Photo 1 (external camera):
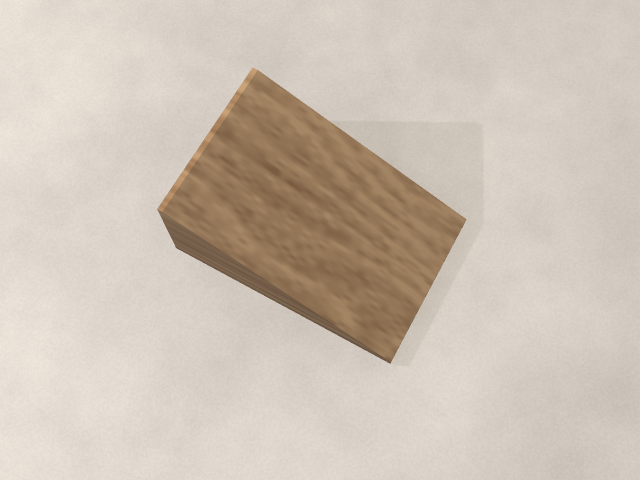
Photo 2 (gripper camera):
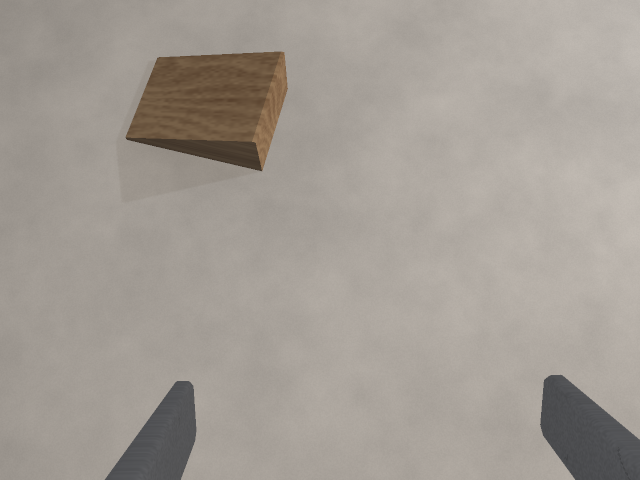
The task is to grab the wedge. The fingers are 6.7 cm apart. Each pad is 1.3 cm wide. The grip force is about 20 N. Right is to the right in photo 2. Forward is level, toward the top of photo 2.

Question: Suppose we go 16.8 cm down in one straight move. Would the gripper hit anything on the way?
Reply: No.
